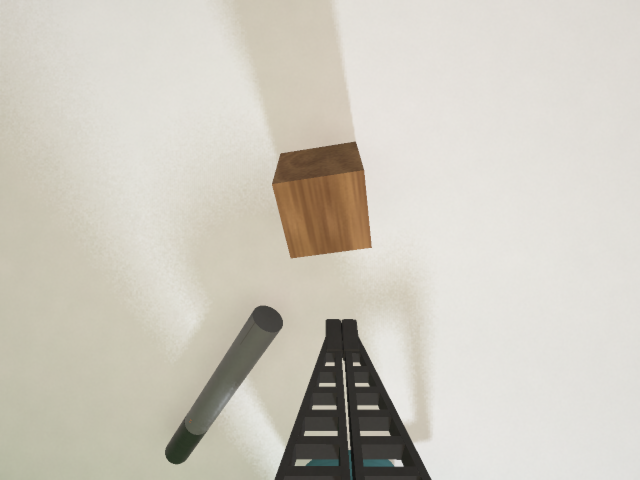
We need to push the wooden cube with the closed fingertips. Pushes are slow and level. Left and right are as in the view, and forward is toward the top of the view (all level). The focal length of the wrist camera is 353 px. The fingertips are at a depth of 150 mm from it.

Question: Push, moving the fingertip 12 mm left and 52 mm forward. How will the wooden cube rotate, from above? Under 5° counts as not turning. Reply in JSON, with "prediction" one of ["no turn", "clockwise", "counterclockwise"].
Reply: {"prediction": "clockwise"}

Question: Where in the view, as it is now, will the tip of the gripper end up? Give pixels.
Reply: [310, 217]

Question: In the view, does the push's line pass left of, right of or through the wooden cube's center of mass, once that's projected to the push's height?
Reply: Left of it

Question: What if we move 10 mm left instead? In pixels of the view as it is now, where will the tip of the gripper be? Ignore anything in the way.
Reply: [317, 324]
